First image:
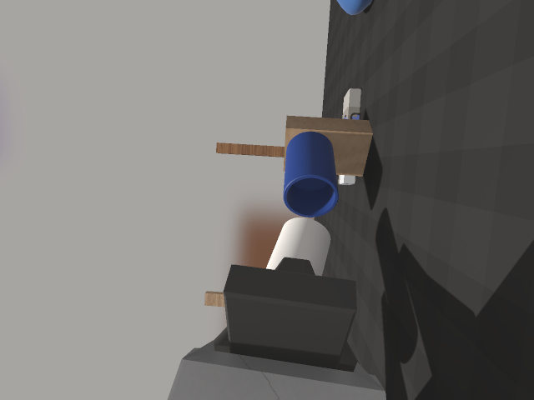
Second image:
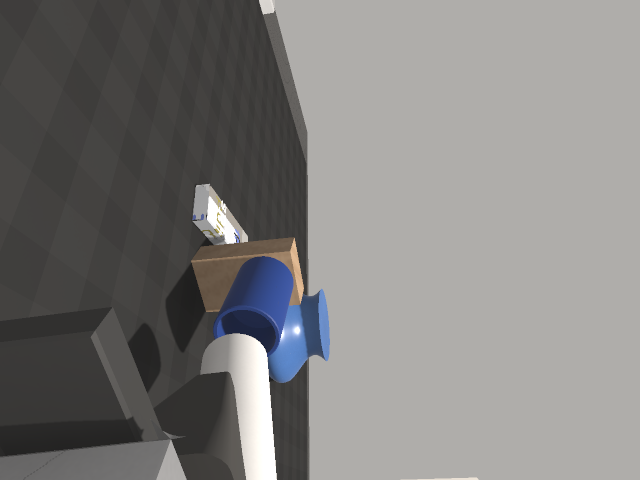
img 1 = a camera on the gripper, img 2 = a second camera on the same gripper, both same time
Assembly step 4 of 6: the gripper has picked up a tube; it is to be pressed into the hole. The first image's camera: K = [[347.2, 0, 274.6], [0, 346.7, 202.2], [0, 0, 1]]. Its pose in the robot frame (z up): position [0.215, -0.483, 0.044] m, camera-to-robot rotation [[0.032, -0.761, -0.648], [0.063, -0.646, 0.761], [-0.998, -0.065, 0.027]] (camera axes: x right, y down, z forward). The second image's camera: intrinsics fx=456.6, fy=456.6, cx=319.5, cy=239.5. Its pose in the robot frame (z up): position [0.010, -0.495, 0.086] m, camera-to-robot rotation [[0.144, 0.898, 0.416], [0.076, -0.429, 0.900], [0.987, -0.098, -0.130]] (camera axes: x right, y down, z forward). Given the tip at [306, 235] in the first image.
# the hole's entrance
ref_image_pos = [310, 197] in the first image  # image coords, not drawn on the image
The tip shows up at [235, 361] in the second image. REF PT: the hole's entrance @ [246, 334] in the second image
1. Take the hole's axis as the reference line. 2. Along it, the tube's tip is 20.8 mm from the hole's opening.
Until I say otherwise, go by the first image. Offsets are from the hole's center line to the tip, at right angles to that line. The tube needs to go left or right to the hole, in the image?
Right
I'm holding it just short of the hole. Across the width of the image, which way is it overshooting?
To the left.
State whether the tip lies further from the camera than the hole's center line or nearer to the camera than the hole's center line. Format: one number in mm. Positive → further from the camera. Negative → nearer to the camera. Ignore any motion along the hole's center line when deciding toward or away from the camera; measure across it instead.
4.5
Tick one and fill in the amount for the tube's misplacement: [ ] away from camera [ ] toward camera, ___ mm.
Away from camera, 4.5 mm
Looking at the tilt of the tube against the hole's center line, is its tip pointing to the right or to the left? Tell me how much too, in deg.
Right, 14°
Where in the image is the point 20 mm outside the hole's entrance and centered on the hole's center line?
[311, 227]
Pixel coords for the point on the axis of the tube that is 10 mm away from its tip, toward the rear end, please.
[300, 252]
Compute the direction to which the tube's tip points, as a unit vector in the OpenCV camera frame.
[0.29, -0.64, 0.71]
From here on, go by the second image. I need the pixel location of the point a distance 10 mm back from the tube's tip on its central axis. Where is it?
[234, 380]
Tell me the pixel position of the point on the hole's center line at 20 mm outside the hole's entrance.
[233, 370]
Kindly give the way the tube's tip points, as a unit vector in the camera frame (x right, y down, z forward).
[-0.15, -0.37, 0.92]
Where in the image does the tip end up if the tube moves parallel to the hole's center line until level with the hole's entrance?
[248, 324]
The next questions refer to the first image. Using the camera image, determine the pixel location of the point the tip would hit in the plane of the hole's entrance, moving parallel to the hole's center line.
[305, 204]
